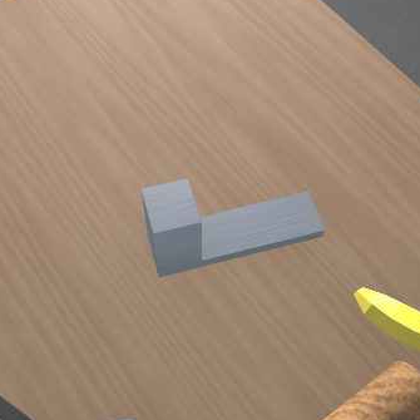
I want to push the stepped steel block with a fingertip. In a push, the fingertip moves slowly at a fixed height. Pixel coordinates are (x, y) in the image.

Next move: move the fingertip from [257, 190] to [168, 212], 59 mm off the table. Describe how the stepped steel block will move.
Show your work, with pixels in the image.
In the image, it goes mostly left.
The center of mass is at [199, 229]. Projected to the push's height, it's at [199, 205].
The push's line passes through the center of mass.
Pushing left, through the center of mass, slides it with almost no turn.
Answer: It slides along with almost no turn.
